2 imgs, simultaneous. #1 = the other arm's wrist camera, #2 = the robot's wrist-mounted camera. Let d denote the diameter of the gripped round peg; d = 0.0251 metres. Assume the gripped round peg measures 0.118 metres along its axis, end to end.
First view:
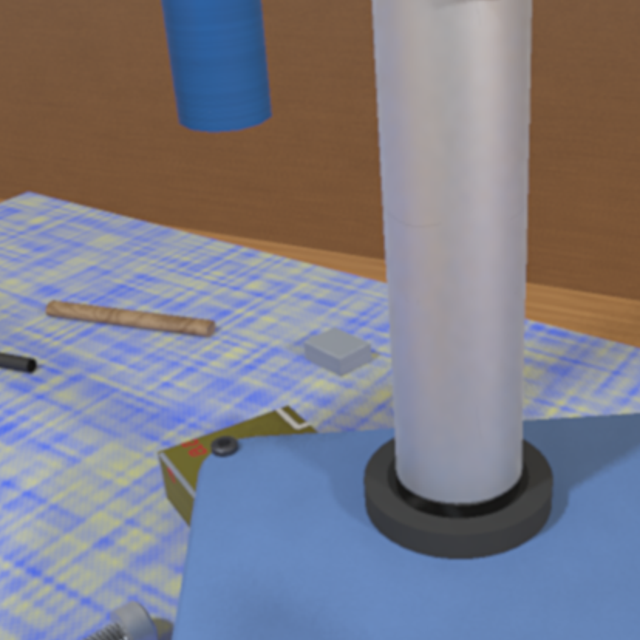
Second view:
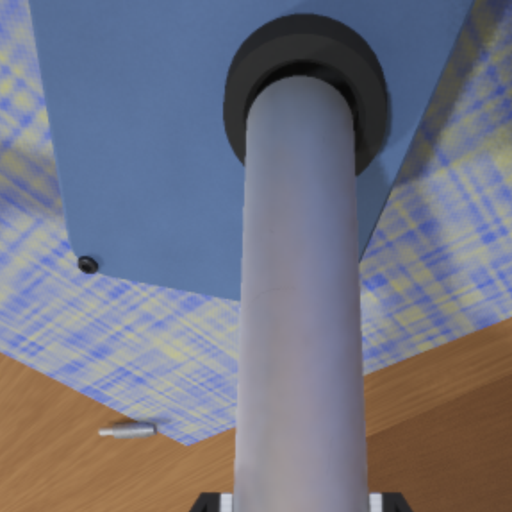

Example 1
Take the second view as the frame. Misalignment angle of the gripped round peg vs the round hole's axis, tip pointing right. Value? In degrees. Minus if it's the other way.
-2.5

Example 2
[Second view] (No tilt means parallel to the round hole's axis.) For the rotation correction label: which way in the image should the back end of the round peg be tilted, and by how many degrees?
Left, 2.5°
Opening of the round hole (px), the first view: (457, 474)
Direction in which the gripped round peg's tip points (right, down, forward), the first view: [0.07, 0.86, 0.50]
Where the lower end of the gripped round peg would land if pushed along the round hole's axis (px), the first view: (458, 477)
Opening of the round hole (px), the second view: (304, 124)
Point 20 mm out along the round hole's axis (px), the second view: (301, 189)

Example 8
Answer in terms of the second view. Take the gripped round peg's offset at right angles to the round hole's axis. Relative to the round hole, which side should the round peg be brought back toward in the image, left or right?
Right

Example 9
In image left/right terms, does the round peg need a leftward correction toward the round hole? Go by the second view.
No
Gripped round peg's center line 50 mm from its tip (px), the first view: (455, 242)

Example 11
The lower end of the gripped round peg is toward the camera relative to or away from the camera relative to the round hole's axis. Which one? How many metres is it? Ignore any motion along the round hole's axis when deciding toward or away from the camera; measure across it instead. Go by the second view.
Toward, 0.0001 m
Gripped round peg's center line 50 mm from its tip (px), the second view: (300, 299)
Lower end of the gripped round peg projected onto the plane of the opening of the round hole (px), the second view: (300, 123)
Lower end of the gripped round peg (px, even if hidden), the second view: (300, 125)
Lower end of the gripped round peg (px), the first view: (458, 475)
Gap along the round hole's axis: 0.0006 m

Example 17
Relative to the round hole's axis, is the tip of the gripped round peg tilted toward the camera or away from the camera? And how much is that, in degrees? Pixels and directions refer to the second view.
Away, 0.2 degrees

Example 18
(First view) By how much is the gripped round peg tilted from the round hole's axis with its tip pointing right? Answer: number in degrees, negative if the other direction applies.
1.0
